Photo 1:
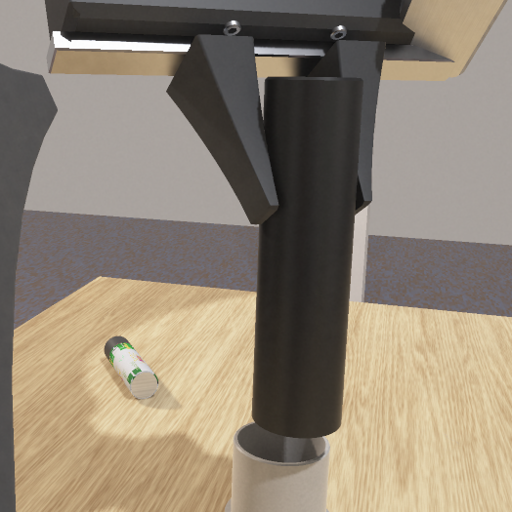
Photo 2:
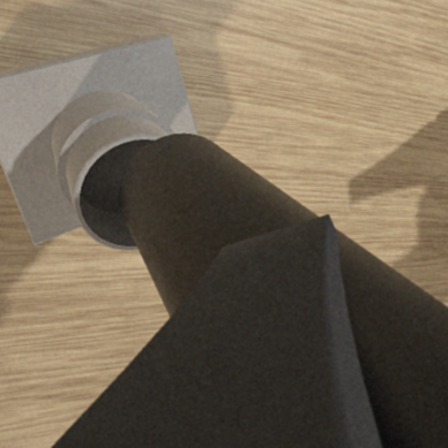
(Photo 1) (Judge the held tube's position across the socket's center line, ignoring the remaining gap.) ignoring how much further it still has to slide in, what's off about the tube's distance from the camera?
it's too close
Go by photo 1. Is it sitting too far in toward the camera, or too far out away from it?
Too far in toward the camera
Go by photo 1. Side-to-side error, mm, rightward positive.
4 mm
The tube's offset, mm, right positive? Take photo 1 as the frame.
4 mm
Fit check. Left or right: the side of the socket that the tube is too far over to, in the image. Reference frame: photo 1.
Right
